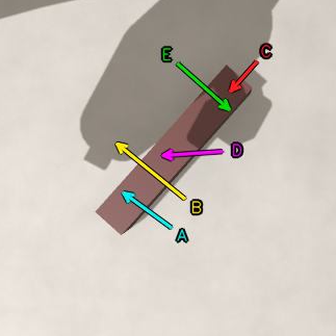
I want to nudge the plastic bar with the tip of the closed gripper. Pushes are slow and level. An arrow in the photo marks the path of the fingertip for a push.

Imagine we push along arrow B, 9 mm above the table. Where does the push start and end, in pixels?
From [184, 198] to [117, 144]

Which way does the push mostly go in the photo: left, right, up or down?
left

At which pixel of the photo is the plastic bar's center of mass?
[176, 150]

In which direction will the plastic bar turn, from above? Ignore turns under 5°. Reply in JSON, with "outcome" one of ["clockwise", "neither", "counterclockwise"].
{"outcome": "clockwise"}
